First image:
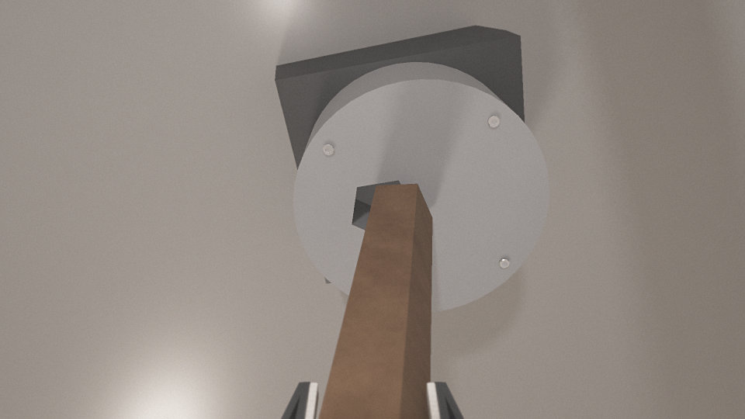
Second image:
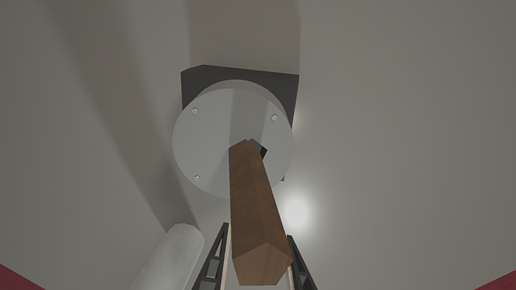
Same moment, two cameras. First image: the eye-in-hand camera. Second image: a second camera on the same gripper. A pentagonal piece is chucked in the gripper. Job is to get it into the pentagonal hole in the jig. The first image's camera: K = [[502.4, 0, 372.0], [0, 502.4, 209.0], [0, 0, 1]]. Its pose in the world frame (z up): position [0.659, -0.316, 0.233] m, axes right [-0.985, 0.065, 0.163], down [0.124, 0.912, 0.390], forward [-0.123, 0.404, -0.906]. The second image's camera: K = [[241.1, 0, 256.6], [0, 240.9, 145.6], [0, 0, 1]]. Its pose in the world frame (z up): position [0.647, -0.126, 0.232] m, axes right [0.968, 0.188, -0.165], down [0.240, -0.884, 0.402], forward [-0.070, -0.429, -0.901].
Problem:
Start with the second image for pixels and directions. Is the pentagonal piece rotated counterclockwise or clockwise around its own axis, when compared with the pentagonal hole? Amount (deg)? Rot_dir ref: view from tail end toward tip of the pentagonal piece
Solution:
4 degrees clockwise

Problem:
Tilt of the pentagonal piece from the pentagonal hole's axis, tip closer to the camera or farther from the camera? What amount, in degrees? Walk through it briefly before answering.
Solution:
Tip at (243, 153)
50 mm back along its center line: (248, 183)
If it were straight, that would be at (239, 185)
The difference has a component of 2.1 px closer to the camera
At about 1.17 px/mm, that's 2.1 / 1.17 = 1.8 mm
Its tail end leans asin(1.8 / 50) = 2° that way, so its tip points farther from the camera
So: 2 degrees farther

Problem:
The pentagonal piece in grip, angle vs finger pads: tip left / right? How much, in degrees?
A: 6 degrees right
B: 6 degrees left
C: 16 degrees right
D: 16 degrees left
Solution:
B
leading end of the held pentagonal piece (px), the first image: (399, 209)
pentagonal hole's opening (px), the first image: (382, 209)
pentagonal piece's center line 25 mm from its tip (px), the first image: (394, 240)
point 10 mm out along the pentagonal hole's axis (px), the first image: (383, 219)
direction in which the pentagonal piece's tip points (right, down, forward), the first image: [0.11, -0.47, 0.88]
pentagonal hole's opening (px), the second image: (251, 153)
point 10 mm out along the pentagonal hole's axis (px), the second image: (251, 158)
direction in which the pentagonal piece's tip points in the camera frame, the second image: [-0.12, -0.40, 0.91]
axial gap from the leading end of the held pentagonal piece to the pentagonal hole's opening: 2.5 mm
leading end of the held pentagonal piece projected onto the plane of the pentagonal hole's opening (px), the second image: (243, 152)
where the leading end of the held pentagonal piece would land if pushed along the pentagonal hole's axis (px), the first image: (398, 207)

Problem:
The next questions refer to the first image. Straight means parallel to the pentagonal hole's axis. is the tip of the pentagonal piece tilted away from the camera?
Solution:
no

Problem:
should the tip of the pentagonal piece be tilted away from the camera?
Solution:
yes
